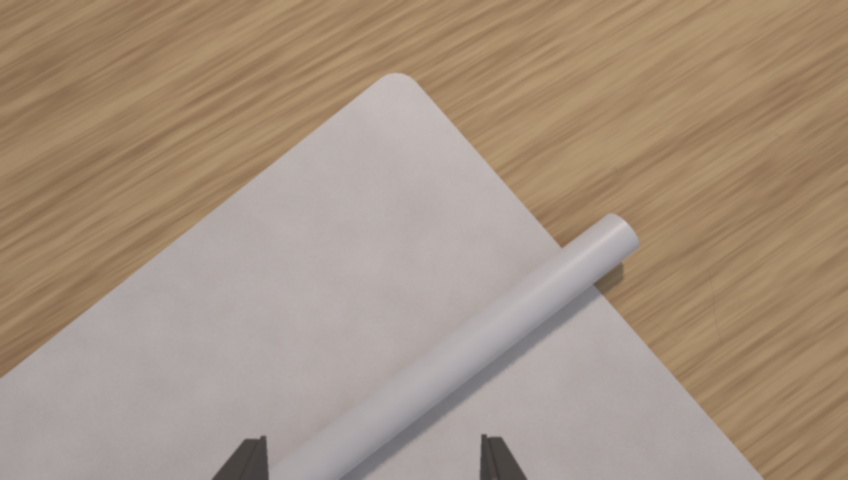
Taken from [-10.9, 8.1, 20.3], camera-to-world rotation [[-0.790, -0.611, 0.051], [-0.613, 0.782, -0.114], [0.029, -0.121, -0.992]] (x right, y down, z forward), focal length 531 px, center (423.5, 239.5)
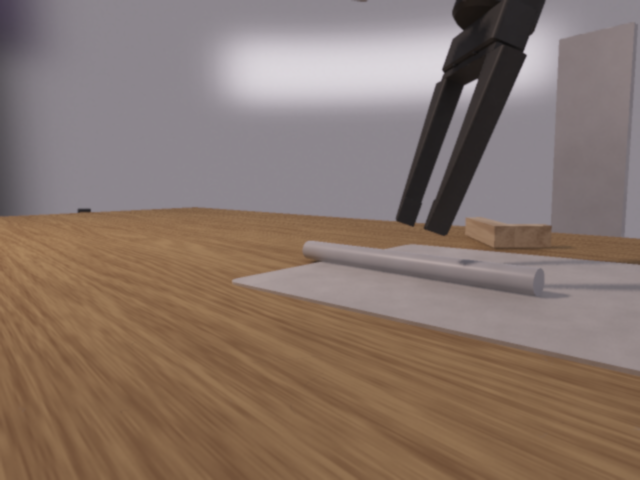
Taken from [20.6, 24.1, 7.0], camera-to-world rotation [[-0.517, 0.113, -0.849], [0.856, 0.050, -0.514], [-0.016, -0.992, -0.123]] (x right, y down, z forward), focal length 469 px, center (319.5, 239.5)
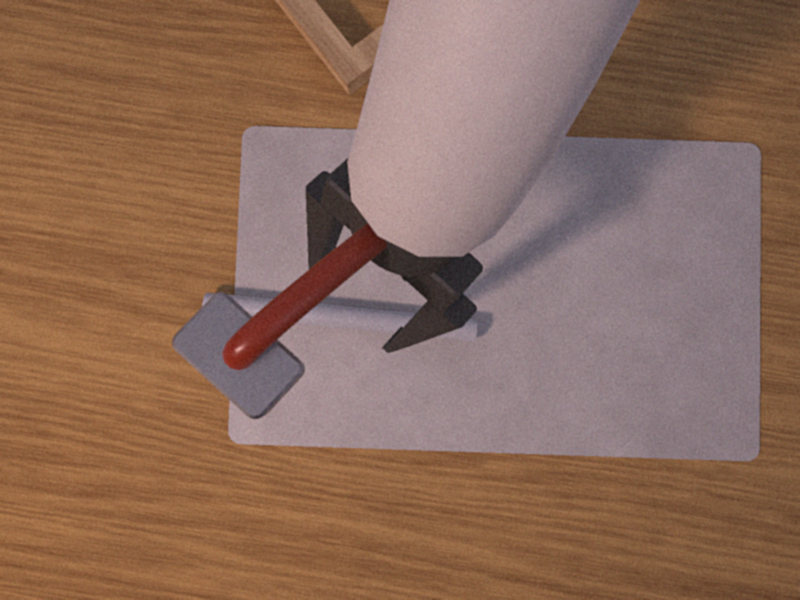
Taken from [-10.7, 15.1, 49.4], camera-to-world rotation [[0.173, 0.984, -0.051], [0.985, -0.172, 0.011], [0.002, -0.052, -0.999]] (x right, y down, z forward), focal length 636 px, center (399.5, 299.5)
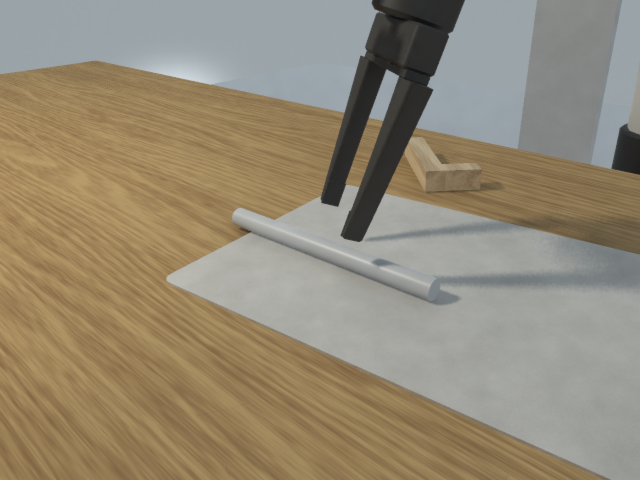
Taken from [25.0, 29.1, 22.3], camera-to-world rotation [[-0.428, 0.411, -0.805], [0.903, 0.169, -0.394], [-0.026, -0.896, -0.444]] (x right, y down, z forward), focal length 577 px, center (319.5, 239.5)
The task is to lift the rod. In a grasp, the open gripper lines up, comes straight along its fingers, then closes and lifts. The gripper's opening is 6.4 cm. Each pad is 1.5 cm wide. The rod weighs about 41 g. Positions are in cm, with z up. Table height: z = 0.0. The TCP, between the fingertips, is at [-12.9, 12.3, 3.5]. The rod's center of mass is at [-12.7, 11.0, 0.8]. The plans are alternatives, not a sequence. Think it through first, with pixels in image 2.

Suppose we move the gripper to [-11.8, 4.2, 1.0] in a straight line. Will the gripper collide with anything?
Path of the gripper's tip: [418, 228] to [317, 256]
Height above the table: 3.5 cm to 1.0 cm
After 6.2 cm, a finger hits the rod at [340, 244].
Answer: Yes

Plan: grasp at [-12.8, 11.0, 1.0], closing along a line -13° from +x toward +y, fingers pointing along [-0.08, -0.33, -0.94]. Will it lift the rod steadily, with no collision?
Open fingertips: [374, 266] and [422, 255]
Their height above the table: 1.0 cm
Way in: clear.
The fingers overlap it by 1.0 cm from their tips.
Width at the pads: 1.6 cm
Once gripped, the pads press on it about 5° from head-on.
Weight: about 41 g
Center of mass: [400, 262]
The pads can hold that.
Answer: Yes

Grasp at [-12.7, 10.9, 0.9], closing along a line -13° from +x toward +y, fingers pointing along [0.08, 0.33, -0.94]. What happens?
Open fingertips: [373, 267] and [422, 255]
Their height above the table: 0.9 cm
Way in: clear.
The fingers overlap it by 1.0 cm from their tips.
Width at the pads: 1.6 cm
Once gripped, the pads press on it about 5° from head-on.
Weight: about 41 g
Center of mass: [400, 262]
The pads can hold that.
Answer: It's held firmly, and lifts cleanly.

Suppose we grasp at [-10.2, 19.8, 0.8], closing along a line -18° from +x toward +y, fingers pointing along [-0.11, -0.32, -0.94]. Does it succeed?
Open fingertips: [491, 288] and [542, 273]
Their height above the table: 0.8 cm
Way in: clear.
The fingers overlap it by 1.3 cm from their tips.
Width at the pads: 1.6 cm
Once gripped, the pads press on it head-on.
Weight: about 41 g
Center of mass: [400, 262]
The pads can hold that.
Answer: Yes

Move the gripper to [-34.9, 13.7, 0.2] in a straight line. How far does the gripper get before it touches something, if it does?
Path of the gripper's tip: [418, 228] to [495, 239]
Height above the table: 3.5 cm to 0.2 cm
After 18.0 cm, a finger hits the L-shaped piece at [482, 222].
Answer: About 18.0 cm

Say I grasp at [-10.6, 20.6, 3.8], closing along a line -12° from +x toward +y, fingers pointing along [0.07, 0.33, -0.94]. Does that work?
Open fingertips: [515, 235] and [552, 226]
Their height above the table: 3.8 cm
Way in: clear.
Between the pads: nothing. They close 2.0 cm short of it.
Answer: No
